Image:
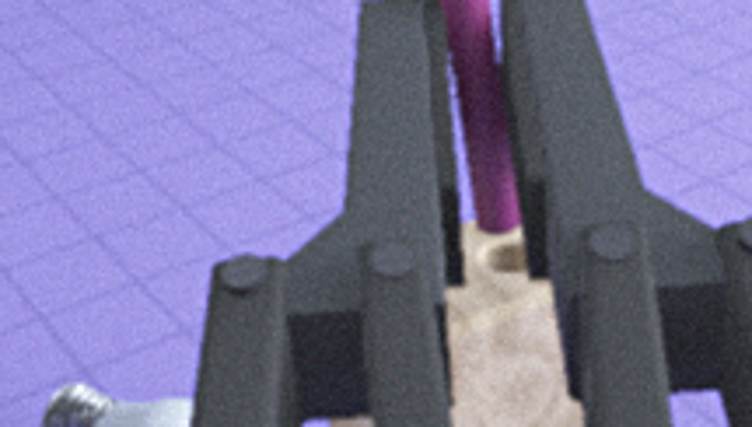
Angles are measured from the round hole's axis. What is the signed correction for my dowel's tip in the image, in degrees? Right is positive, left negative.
-9°

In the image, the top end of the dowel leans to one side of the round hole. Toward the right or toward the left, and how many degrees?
Toward the left, 9°

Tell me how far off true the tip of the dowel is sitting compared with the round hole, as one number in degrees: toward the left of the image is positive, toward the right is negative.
-9°

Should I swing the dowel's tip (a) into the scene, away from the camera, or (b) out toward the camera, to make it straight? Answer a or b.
a

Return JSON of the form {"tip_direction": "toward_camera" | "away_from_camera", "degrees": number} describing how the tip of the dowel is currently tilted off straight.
{"tip_direction": "toward_camera", "degrees": 5}

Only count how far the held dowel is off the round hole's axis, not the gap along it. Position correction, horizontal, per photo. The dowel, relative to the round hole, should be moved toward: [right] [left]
Right
